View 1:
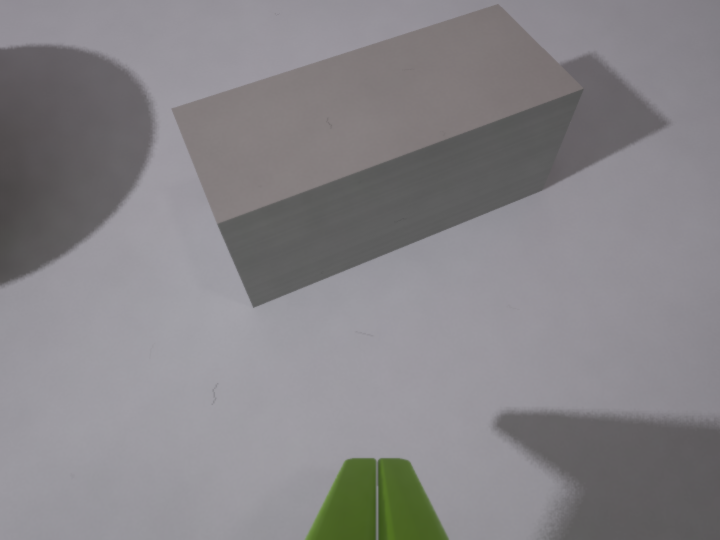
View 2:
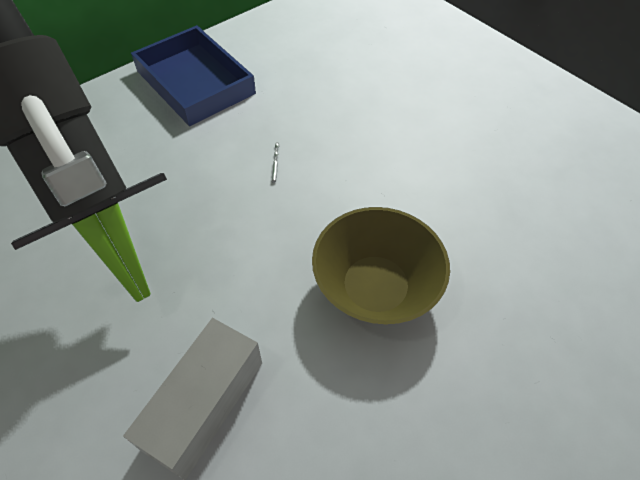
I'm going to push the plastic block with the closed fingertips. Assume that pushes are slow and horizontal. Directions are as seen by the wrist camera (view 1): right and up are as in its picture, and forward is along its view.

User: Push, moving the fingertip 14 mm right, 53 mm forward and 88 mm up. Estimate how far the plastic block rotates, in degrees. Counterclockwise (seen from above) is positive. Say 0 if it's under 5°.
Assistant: 17
